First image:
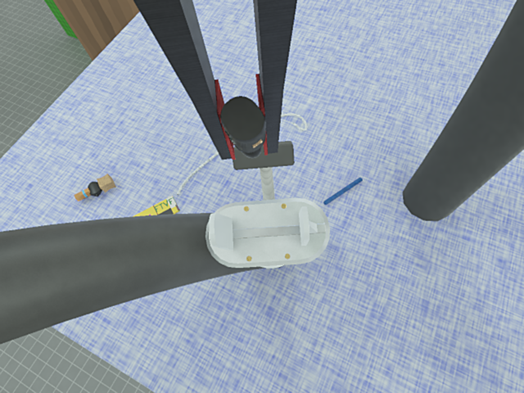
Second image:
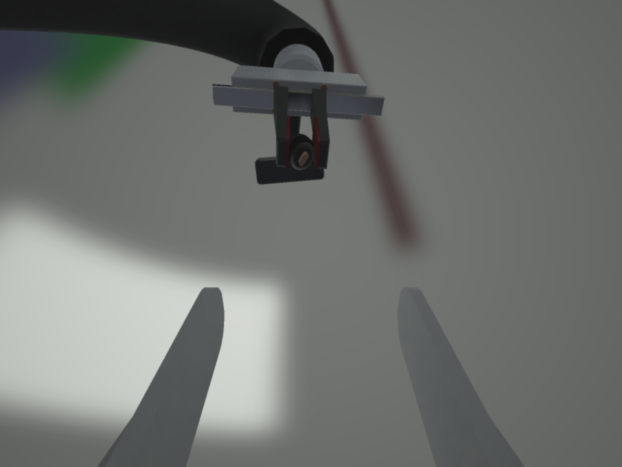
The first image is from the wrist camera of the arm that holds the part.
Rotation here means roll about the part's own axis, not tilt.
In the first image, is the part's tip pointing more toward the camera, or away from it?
away
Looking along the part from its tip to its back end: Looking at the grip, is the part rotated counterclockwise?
no
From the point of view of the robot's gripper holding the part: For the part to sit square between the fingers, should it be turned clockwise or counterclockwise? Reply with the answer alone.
clockwise
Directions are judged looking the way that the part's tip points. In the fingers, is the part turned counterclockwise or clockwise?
counterclockwise
